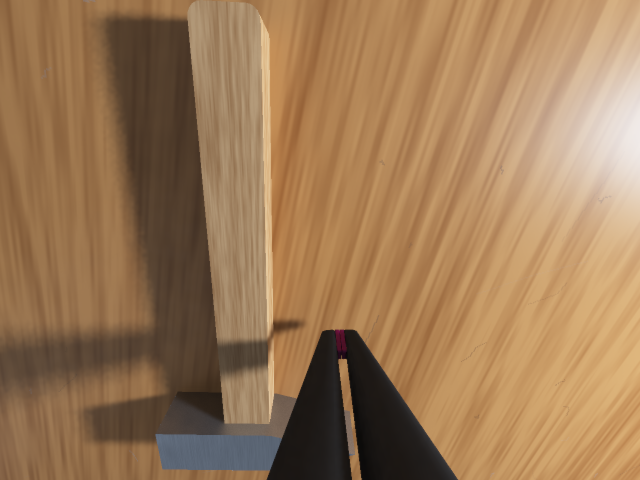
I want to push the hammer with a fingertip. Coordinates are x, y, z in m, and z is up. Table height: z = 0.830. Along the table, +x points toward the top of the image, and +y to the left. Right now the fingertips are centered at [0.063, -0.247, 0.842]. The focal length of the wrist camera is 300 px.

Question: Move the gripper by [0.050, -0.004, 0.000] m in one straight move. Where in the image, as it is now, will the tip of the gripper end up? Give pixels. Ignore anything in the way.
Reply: [352, 227]

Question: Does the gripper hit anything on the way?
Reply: No
